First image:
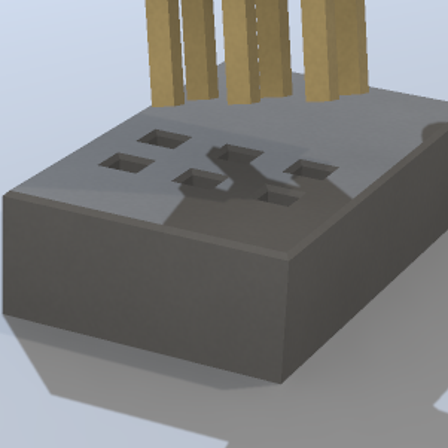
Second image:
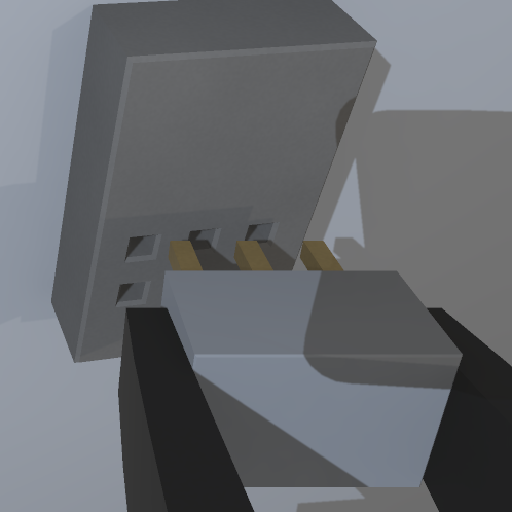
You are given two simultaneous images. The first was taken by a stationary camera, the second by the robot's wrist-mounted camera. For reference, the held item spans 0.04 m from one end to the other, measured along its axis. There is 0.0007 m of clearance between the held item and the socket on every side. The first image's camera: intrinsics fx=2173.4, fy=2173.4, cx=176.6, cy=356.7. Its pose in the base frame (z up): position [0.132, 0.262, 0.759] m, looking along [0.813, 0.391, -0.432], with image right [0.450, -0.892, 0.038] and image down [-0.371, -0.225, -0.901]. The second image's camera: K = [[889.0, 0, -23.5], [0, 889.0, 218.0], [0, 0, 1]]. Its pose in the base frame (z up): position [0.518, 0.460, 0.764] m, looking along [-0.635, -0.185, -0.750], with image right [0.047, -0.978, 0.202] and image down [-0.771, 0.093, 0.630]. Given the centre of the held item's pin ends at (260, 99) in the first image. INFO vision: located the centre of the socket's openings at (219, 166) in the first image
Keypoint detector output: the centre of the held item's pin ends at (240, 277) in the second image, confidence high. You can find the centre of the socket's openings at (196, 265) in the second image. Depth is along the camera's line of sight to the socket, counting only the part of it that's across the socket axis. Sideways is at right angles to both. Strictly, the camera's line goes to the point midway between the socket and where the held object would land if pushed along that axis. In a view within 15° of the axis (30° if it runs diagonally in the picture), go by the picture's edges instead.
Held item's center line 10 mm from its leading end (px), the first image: (256, 30)
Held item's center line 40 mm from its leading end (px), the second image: (312, 424)
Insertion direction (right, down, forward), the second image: [-0.20, -0.63, 0.75]
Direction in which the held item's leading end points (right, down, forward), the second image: [0.00, -0.48, 0.88]
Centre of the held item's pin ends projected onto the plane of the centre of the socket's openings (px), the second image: (219, 243)
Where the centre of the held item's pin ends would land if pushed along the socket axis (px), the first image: (257, 160)
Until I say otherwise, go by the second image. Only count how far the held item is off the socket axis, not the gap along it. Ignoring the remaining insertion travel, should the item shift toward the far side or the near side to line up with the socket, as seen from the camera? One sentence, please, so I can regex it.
It should shift toward the far side.
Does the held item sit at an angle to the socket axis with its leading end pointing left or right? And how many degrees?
Right, 4°
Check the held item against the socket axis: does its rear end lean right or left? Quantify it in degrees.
Left, 4°
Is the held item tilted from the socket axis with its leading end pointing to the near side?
No
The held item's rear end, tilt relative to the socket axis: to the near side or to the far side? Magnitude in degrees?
Near side, 16°
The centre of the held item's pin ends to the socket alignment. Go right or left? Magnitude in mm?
Left, 6 mm
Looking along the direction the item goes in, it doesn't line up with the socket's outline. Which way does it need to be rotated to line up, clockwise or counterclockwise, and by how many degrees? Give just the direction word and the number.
clockwise 2
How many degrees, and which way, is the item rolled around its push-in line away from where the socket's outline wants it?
2° counterclockwise.
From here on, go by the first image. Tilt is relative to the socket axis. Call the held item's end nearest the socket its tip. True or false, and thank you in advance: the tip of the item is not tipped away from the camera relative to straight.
True
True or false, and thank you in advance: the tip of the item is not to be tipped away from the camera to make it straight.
False
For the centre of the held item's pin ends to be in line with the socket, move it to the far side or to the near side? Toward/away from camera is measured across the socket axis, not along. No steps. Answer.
Near side
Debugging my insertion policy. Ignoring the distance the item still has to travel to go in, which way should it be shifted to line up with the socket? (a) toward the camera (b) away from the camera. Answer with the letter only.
a
